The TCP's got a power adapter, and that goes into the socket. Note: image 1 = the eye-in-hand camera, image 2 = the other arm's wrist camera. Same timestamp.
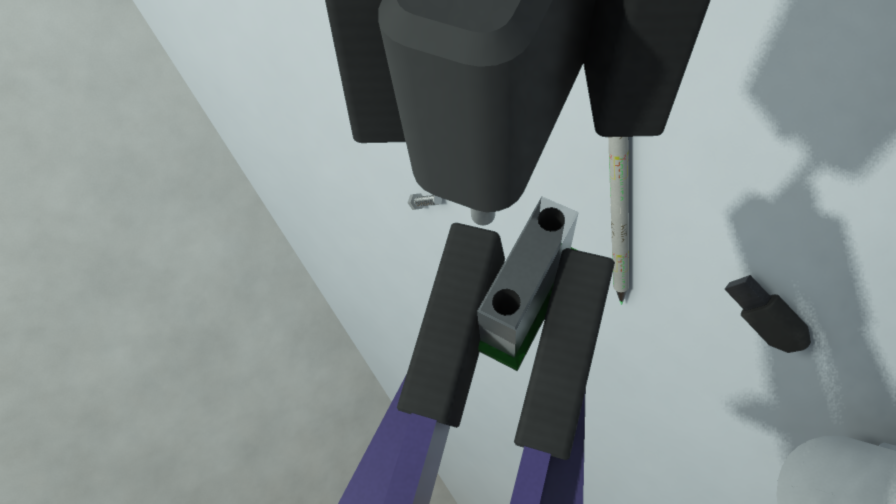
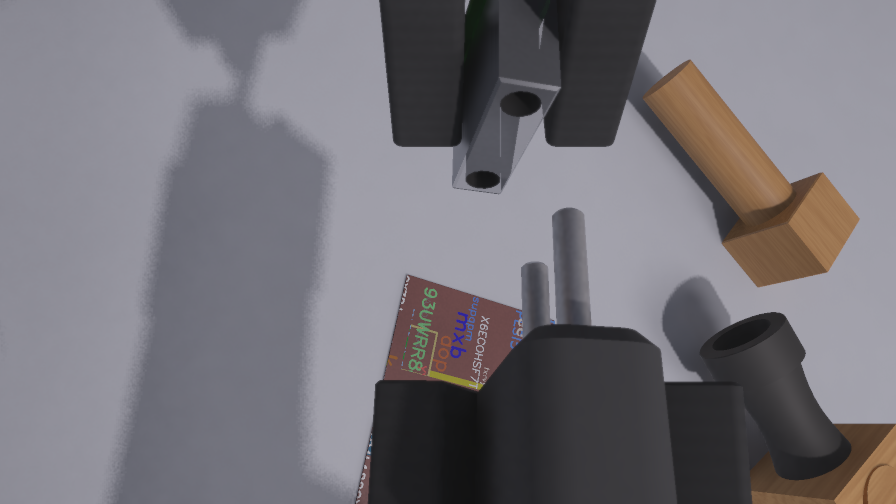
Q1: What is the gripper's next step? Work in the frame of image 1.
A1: Turn the power adapter 5° clockwise, as seen from its back end. Shift the power adapter 5 mm right and 13 mm closer to the camera. Then push it straight in.
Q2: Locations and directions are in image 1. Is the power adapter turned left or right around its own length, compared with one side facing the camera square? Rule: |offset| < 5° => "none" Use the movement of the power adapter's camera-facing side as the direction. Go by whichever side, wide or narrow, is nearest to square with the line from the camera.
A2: Left
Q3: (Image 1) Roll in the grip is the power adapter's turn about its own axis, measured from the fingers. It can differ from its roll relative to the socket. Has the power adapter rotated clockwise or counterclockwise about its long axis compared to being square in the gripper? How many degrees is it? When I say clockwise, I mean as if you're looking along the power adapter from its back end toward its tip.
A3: 25° clockwise
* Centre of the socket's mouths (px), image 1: (529, 259)
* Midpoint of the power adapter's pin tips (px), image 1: (503, 174)
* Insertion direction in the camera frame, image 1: [0.08, 0.40, 0.91]
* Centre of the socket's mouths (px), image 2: (500, 145)
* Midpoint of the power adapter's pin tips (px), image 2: (549, 241)
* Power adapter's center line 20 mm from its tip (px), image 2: (555, 374)
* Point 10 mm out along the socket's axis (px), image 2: (500, 208)
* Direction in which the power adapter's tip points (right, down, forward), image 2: [0.02, -0.92, 0.40]
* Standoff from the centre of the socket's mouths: 9 mm
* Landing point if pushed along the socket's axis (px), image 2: (547, 189)
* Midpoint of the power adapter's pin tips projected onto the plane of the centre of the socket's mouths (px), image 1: (503, 197)
